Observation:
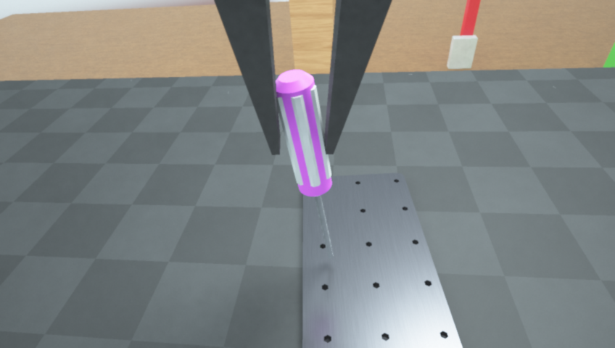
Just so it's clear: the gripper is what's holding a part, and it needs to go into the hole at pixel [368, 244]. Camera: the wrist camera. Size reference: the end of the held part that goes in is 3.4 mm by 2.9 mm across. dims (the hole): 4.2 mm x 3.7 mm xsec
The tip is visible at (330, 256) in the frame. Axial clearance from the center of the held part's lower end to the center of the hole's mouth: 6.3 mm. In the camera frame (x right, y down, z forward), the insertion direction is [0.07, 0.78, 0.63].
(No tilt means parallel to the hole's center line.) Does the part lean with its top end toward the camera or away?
toward

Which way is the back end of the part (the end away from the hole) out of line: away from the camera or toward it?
Toward it

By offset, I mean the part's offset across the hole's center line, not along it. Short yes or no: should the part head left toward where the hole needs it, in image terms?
No

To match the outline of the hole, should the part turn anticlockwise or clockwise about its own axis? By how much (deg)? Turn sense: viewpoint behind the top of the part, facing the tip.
Hard to tell from this view: probably between 26 degrees clockwise and 31 degrees anticlockwise. A closer look or another angle would help.

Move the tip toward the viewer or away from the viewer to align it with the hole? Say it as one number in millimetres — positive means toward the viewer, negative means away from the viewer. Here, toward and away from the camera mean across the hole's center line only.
-16

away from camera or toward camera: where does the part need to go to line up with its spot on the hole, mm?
away from camera, 16 mm

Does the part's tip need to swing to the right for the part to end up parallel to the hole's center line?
no

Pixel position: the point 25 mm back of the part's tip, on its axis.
(325, 230)

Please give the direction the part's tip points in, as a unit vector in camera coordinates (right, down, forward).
[0.18, 0.75, 0.63]

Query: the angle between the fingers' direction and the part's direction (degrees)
20

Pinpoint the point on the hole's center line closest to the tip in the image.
(369, 237)

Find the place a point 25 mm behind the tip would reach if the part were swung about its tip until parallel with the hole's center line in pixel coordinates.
(329, 229)

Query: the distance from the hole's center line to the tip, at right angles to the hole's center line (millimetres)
29
